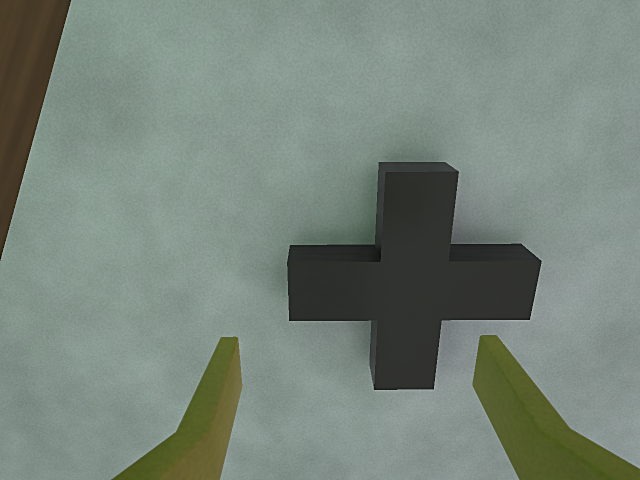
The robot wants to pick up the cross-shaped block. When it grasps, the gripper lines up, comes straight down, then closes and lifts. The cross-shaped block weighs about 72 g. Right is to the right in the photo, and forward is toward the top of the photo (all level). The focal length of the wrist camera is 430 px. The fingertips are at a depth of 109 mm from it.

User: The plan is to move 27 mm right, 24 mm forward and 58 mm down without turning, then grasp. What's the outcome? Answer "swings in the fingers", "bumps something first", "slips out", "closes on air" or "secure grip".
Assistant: closes on air

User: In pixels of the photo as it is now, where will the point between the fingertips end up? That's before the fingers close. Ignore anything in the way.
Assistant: (421, 204)

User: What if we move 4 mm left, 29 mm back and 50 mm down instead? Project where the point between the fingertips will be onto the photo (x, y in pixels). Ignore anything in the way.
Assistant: (334, 344)

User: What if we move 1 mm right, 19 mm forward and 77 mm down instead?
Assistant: (345, 204)
